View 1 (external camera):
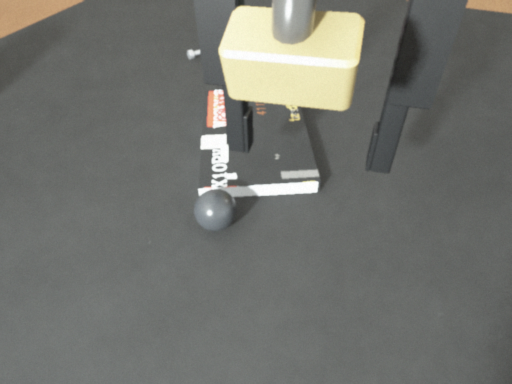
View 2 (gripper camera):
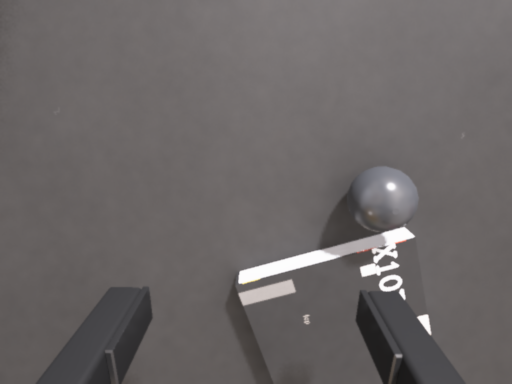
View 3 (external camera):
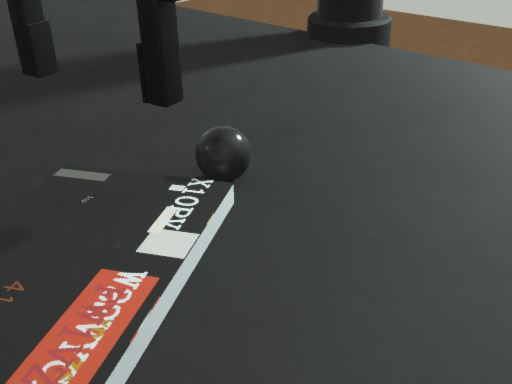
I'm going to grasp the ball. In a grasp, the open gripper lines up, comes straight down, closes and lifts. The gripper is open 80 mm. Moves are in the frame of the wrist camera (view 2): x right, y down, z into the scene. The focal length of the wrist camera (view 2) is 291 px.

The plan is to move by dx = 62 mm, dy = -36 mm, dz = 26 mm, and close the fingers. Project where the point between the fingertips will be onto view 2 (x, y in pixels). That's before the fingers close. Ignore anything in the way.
[385, 208]

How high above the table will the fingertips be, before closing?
18 mm

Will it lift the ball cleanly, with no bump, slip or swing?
Yes

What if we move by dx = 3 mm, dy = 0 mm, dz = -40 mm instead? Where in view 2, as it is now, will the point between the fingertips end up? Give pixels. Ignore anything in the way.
[266, 364]

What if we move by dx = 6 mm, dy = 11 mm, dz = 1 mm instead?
[268, 331]
